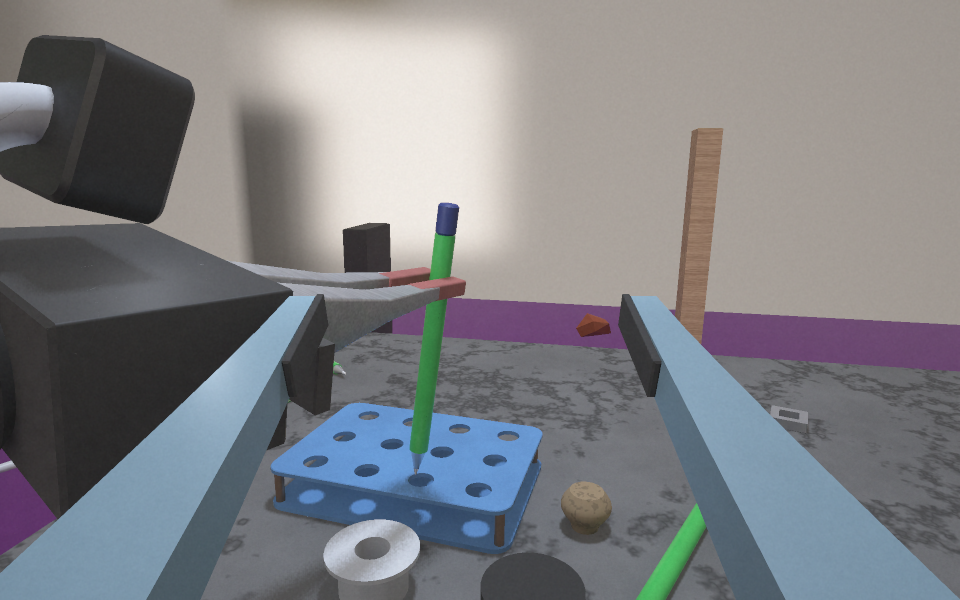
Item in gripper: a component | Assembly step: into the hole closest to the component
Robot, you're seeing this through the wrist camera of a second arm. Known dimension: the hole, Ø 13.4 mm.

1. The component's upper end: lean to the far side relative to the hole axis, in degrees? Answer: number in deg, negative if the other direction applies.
-4

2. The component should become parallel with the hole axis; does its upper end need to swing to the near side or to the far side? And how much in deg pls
far side, 4°

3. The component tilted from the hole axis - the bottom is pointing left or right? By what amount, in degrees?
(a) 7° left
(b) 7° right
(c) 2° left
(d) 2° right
a

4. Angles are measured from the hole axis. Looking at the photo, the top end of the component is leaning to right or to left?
right

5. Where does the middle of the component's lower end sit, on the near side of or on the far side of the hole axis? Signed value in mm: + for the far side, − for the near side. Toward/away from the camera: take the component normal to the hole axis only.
3.4

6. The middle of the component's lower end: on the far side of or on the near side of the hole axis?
far side
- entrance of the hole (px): [421, 479]
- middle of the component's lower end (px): [415, 473]
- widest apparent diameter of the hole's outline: 26 px
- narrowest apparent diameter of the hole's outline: 14 px
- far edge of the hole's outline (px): [420, 473]
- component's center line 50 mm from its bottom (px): [426, 386]
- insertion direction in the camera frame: [-0.01, 0.97, 0.23]
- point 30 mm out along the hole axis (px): [420, 426]
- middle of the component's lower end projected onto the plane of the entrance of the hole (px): [415, 476]
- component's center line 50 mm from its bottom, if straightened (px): [414, 383]
